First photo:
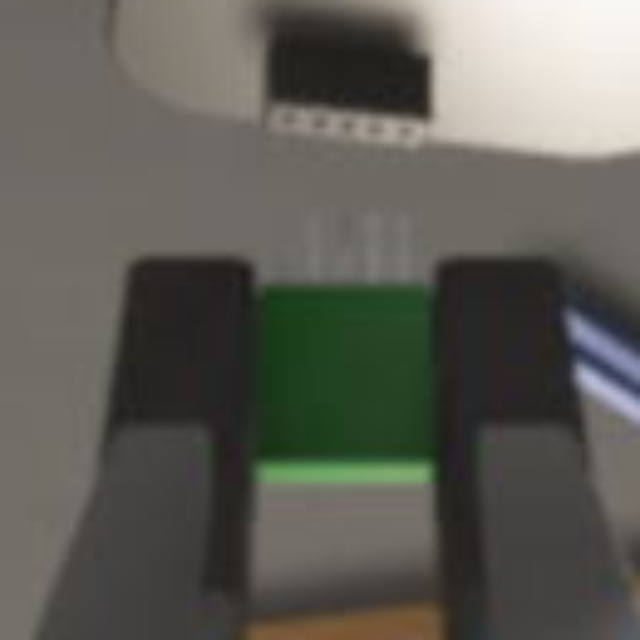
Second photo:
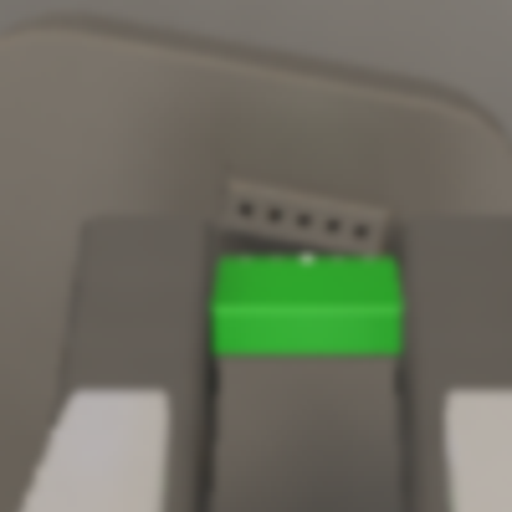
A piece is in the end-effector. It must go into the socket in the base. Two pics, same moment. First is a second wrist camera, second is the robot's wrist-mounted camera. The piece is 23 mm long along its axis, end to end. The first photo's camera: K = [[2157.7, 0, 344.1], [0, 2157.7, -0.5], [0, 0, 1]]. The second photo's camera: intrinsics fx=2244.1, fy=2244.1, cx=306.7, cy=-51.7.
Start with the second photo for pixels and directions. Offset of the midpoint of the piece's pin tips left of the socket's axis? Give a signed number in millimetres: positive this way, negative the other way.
0
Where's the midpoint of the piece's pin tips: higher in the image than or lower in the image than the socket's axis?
Lower
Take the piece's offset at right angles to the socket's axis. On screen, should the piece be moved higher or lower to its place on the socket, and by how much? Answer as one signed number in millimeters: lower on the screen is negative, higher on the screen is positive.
+1 mm
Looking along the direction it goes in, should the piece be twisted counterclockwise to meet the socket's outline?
No.
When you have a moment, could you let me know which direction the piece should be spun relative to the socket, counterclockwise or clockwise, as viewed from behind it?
Clockwise
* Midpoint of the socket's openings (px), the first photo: (347, 125)
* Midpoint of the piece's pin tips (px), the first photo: (344, 218)
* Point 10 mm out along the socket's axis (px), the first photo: (347, 224)
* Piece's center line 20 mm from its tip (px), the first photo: (344, 436)
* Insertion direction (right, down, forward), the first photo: [0.00, -0.79, 0.61]
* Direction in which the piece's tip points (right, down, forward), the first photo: [0.00, -0.79, 0.61]
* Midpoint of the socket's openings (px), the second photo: (303, 222)
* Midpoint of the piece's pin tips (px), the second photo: (307, 261)
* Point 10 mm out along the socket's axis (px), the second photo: (303, 246)
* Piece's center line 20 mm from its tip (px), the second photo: (307, 321)
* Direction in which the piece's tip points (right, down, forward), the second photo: [0.00, -0.08, 1.00]
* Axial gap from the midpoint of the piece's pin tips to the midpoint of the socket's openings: 10 mm
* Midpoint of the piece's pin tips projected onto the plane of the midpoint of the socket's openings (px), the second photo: (307, 235)
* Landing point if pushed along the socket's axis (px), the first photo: (344, 118)
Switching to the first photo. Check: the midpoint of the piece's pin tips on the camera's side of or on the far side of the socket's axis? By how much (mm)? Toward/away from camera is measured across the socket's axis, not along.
Camera's side, 1 mm
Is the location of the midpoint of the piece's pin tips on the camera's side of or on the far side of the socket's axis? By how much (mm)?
Camera's side, 1 mm
